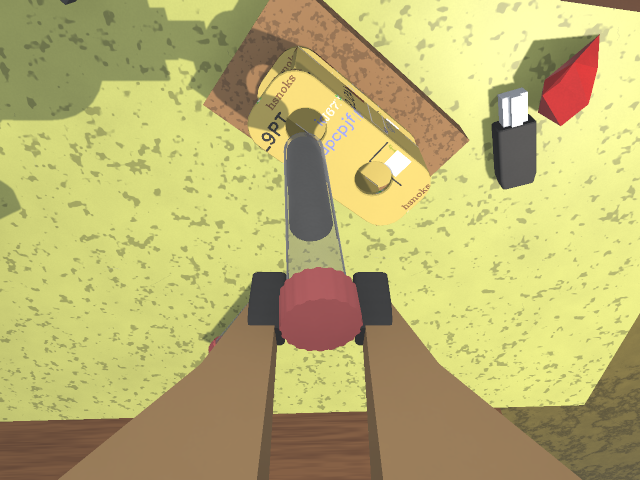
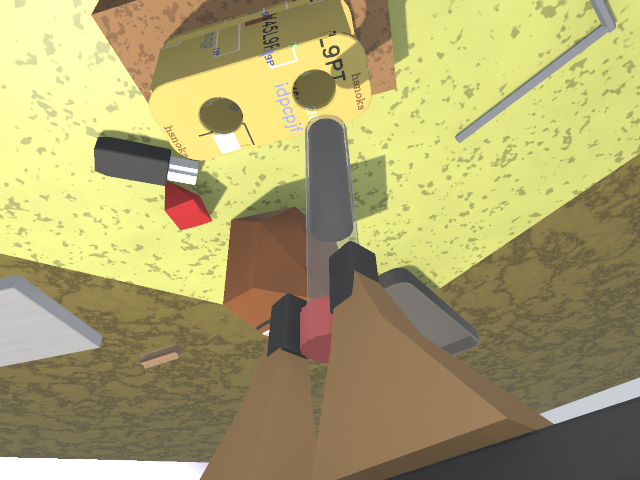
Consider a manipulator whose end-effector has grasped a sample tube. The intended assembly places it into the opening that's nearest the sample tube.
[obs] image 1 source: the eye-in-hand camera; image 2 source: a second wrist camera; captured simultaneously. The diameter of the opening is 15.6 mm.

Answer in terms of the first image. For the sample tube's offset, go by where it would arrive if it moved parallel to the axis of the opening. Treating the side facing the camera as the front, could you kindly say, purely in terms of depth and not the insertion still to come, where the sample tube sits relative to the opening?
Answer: In front of it
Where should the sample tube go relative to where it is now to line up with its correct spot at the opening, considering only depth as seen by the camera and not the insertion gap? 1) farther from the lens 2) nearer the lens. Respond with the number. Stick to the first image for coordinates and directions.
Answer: 1
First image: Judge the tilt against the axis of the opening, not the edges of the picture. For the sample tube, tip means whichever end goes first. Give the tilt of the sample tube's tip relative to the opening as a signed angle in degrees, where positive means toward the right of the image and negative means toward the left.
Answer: -5°
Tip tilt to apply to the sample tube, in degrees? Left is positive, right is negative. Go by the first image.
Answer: -5°
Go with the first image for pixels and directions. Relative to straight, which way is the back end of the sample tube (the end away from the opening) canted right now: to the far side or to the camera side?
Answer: Far side
